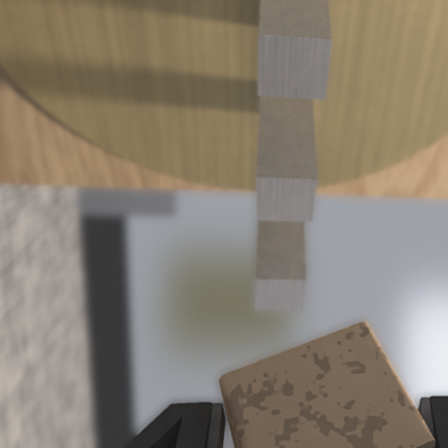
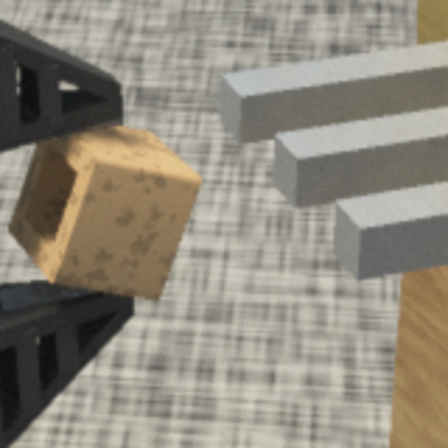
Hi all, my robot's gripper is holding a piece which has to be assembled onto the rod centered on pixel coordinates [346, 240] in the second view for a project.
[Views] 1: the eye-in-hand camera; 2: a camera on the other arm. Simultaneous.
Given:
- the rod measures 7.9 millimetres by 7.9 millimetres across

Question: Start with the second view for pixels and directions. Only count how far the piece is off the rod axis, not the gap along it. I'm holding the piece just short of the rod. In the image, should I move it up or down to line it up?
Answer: down

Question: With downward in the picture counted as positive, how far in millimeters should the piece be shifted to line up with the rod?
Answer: +8 mm

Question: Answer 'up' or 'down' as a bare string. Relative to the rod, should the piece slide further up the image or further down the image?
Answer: down

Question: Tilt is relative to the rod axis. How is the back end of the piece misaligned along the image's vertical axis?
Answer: Tilted up

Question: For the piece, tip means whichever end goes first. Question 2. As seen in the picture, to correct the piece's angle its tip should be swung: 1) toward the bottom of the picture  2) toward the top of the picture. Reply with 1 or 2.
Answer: 2

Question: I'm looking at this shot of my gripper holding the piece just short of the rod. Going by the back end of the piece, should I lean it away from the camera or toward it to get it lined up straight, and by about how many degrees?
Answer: Away from the camera, 12.3°

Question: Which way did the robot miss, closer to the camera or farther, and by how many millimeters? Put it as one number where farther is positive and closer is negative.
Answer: +9 mm

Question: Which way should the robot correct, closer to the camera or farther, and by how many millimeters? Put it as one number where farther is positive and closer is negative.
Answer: -9 mm

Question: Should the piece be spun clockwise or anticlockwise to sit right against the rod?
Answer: clockwise

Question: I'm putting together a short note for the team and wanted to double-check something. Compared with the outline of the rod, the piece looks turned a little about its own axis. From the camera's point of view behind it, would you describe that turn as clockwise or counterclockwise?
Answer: Counterclockwise

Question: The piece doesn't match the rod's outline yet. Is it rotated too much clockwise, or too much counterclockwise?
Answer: It's rotated too much counterclockwise.
